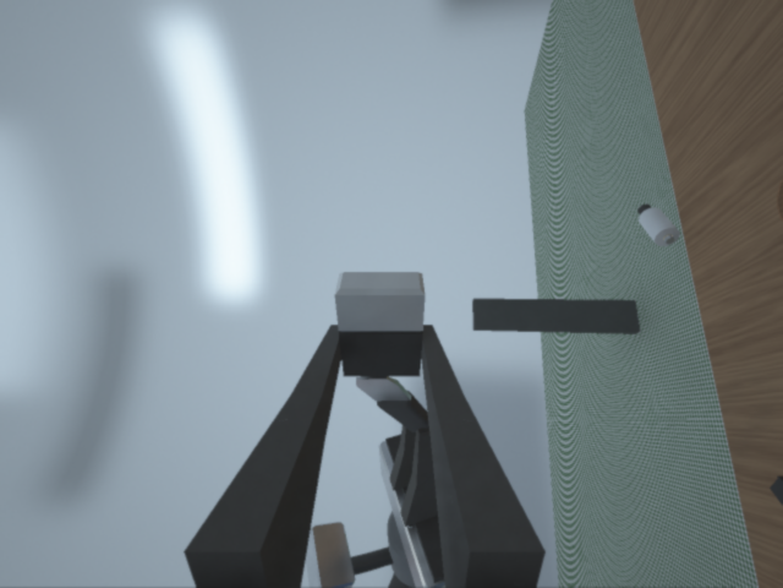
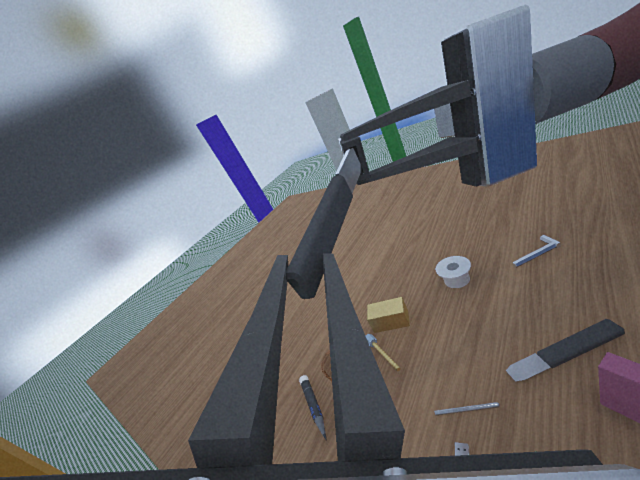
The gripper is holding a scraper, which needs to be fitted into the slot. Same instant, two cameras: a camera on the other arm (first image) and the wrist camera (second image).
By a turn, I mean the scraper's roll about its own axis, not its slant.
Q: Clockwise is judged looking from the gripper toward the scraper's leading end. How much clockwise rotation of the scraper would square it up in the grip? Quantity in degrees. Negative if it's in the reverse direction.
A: +28.3
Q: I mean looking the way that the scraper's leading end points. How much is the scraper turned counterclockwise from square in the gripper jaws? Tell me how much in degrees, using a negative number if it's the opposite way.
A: +28.3
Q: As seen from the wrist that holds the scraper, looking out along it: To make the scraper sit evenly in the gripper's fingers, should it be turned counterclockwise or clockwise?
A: clockwise
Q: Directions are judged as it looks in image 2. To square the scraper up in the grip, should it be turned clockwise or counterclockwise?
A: clockwise
